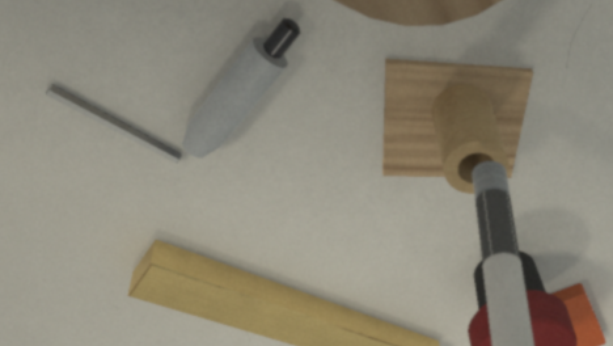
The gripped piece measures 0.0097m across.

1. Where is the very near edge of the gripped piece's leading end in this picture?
(486, 161)

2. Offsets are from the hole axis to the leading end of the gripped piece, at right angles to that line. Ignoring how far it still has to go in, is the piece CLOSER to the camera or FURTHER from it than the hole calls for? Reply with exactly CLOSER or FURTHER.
CLOSER

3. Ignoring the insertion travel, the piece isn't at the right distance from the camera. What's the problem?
It's too close to the camera.

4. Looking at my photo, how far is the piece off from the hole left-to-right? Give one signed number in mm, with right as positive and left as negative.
+3.2 mm

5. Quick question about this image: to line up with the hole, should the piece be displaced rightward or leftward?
It should be displaced leftward.

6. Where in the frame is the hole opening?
(476, 168)

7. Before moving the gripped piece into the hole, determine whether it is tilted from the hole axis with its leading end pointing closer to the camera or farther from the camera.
closer

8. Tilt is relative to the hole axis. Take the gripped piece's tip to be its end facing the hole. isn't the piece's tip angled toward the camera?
yes

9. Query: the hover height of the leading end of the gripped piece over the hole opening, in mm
9.9 mm

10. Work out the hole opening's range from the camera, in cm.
19.8 cm

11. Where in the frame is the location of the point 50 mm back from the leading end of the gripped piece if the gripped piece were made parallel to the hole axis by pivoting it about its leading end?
(526, 306)

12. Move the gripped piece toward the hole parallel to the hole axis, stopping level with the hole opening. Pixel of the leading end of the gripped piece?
(482, 149)

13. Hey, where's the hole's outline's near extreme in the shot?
(472, 153)

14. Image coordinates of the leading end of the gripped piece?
(488, 171)

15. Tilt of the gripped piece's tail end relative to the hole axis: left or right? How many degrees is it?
left, 5.5 degrees

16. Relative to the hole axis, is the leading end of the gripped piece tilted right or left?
right
